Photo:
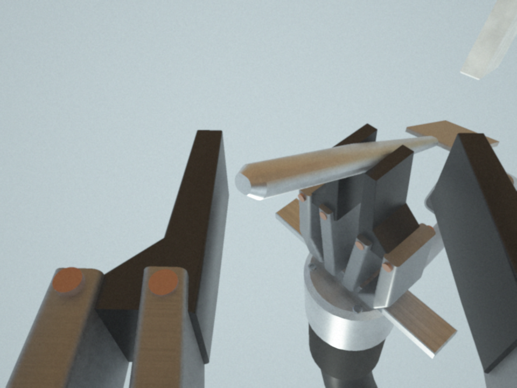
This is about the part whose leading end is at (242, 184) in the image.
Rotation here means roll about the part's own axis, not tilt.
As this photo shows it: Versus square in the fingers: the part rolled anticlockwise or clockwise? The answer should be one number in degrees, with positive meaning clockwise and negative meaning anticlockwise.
-6
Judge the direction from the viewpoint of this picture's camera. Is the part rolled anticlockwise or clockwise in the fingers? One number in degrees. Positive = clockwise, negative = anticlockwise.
-6
